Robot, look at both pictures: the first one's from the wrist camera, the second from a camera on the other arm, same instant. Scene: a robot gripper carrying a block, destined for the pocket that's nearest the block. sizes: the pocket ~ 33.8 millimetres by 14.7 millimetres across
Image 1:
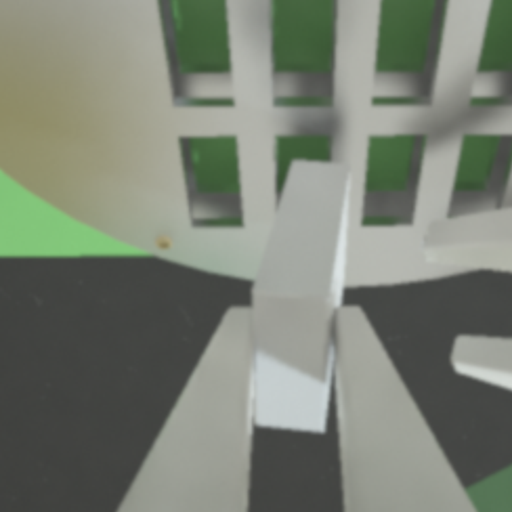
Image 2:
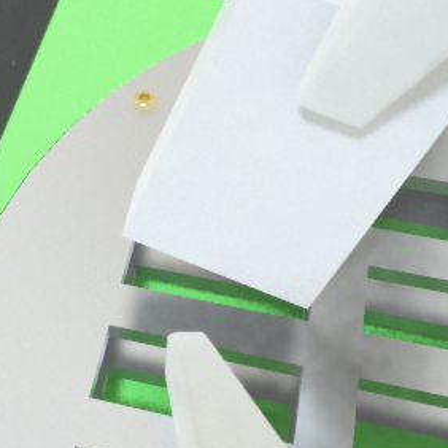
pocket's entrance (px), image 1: [302, 183]
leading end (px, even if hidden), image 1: [319, 219]
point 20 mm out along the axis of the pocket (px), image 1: [303, 240]
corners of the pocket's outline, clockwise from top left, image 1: [273, 135], [332, 135], [328, 226], [276, 227]
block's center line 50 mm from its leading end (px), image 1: [292, 350]
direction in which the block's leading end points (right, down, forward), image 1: [0.11, -0.46, 0.88]
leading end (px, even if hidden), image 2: [218, 245]
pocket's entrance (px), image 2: [219, 269]
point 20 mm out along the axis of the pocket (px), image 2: [229, 199]
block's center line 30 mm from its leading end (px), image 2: [294, 120]
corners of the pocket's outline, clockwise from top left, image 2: [137, 221], [317, 255], [309, 321], [120, 283]
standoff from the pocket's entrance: 12 mm
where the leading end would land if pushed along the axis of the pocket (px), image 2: [212, 287]
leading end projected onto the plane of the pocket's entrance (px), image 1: [318, 185]
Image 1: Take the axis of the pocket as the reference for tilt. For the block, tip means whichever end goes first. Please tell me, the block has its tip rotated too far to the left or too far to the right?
Too far to the right.
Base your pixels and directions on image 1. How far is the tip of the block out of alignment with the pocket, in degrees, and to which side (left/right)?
7 degrees, right
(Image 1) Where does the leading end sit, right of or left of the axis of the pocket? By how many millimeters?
right, 4 mm
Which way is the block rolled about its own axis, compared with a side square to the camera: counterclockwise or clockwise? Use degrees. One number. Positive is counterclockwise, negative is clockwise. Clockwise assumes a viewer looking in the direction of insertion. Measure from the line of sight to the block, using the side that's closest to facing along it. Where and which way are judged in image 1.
8
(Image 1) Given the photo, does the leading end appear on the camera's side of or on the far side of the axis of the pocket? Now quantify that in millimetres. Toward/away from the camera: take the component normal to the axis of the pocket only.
far side, 1 mm
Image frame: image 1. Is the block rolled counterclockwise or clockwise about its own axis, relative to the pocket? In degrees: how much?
0 degrees
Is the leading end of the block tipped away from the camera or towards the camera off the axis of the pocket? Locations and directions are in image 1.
away
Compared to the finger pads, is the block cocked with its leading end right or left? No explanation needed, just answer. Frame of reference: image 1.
right
